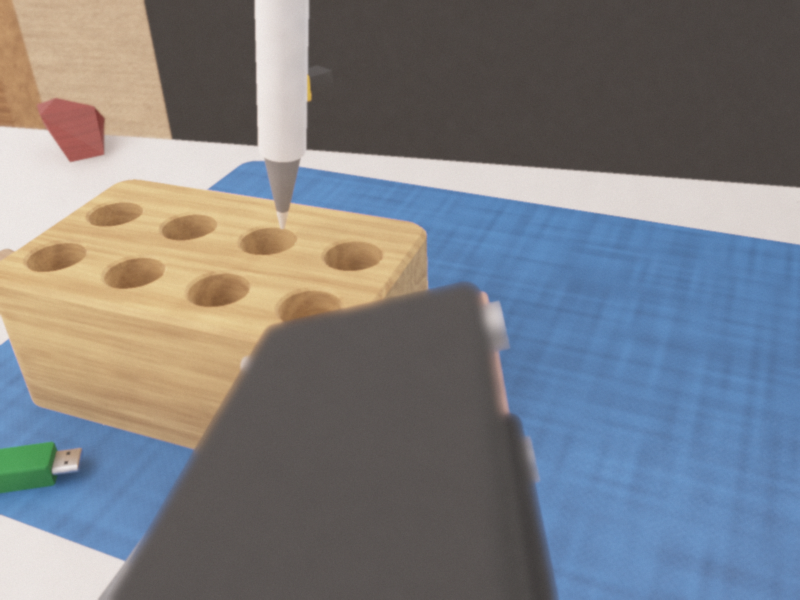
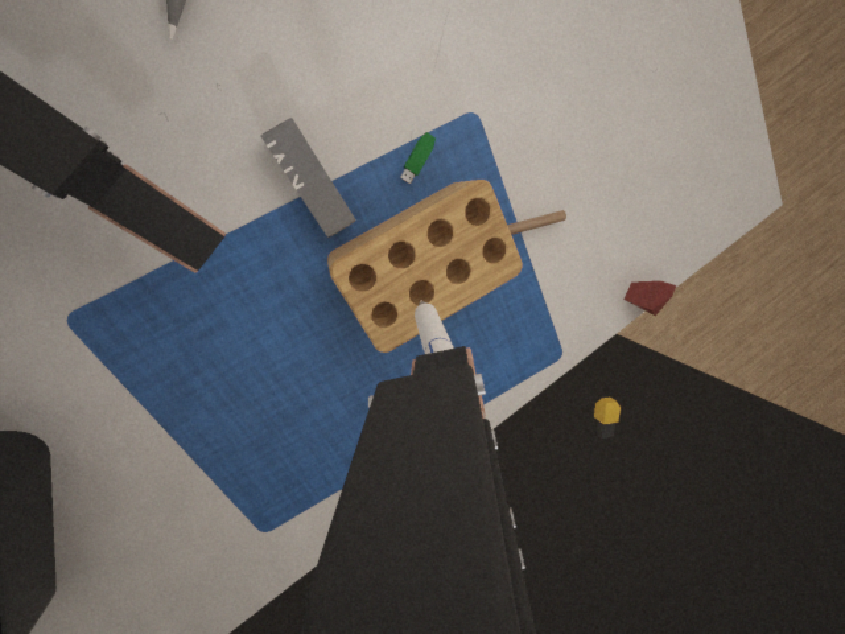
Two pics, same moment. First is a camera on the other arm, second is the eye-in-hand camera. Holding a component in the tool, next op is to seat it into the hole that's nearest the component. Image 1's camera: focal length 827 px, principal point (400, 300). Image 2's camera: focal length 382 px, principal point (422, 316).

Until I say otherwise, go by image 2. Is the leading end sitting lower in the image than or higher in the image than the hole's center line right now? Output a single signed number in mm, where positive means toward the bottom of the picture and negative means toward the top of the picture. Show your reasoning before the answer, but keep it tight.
Leading end at (421, 301), hole at (422, 293)
Gap along the axis ≈ 2.7 mm
Pushed straight in, it lands at (419, 300)
Its miss has a component of 6.9 px toward the bottom of the picture
Scale that way ≈ 1.54 px/mm
Offset = 6.9 / 1.54 = 4.5 mm
Answer: 4.5

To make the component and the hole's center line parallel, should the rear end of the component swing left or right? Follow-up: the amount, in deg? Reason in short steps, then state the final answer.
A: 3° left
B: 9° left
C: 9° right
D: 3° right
Leading end at (421, 301)
50 mm back along its center line: (431, 328)
If it were straight, that would be at (446, 325)
The difference has a component of 15.1 px left
At about 1.9 px/mm, that's 15.1 / 1.9 = 7.9 mm
Its rear end leans asin(7.9 / 50) = 9° that way, so its leading end points right
Answer: C

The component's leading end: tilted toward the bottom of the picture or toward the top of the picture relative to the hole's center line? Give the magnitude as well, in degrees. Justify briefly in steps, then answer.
Leading end at (421, 301)
50 mm back along its center line: (431, 328)
If it were straight, that would be at (446, 325)
The difference has a component of 2.5 px toward the bottom of the picture
At about 1.88 px/mm, that's 2.5 / 1.88 = 1.3 mm
Its rear end leans asin(1.3 / 50) = 1° that way, so its leading end points toward the top of the picture
Answer: Up, 1°

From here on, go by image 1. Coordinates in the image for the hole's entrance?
(268, 239)

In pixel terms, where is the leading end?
(282, 227)

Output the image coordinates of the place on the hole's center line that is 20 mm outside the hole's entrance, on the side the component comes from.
(259, 176)

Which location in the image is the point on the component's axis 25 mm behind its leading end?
(282, 152)

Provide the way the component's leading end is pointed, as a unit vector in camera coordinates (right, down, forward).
[-0.09, 0.76, 0.64]

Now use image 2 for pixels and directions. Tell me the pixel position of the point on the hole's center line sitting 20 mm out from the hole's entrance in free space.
(431, 301)

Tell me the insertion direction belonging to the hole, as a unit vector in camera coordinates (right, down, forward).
[-0.26, -0.28, 0.92]

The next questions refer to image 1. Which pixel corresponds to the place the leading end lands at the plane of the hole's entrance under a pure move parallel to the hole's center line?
(283, 235)
